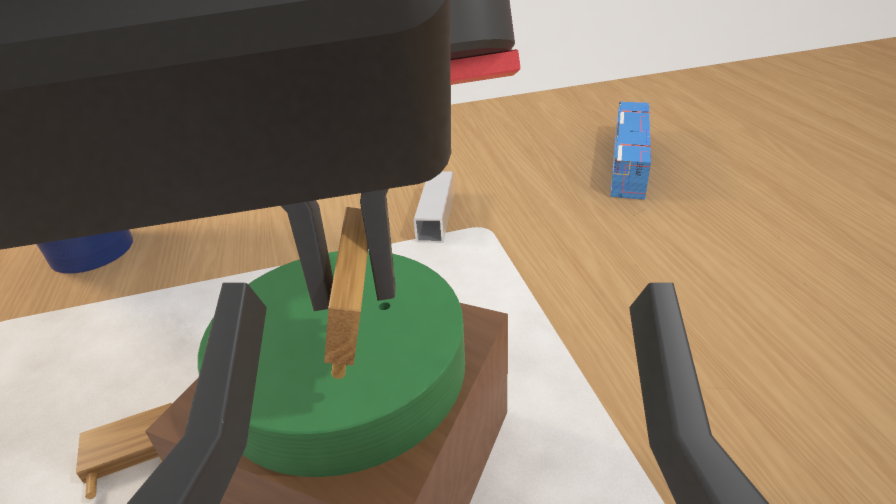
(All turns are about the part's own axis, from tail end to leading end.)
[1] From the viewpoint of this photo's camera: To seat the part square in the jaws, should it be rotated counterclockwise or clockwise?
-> counterclockwise
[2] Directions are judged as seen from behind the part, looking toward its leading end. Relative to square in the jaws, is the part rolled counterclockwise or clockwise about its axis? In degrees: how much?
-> clockwise, 7 degrees
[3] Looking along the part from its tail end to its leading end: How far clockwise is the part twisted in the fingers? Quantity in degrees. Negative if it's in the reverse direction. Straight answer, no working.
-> 7
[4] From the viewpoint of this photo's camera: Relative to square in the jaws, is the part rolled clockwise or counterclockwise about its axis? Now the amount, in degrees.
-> clockwise, 7 degrees
